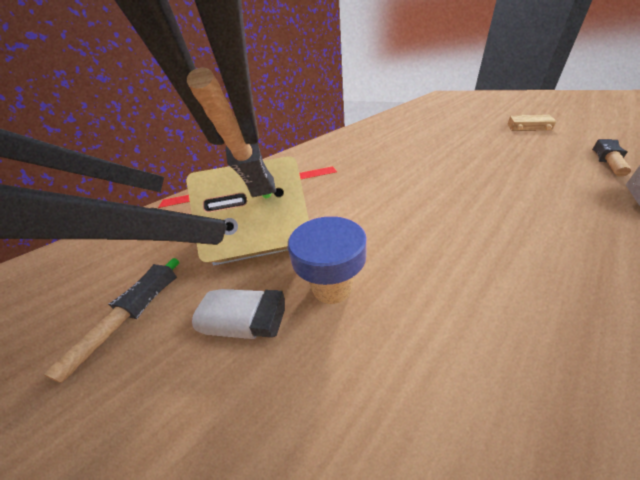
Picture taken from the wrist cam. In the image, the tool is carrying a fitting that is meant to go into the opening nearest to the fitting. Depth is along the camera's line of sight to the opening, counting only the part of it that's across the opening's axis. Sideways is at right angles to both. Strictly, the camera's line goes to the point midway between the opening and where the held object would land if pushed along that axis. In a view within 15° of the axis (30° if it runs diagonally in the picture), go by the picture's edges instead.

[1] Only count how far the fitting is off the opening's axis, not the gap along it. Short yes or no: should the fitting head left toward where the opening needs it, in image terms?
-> No
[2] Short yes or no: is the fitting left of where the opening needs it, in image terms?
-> Yes
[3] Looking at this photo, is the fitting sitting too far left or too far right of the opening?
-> It's sitting too far left.
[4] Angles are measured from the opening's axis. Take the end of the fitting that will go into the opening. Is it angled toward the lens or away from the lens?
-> Toward the lens
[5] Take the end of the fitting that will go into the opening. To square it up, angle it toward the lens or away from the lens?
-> Away from the lens
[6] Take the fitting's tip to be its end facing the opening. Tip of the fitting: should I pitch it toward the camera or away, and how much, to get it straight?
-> Away, 11°
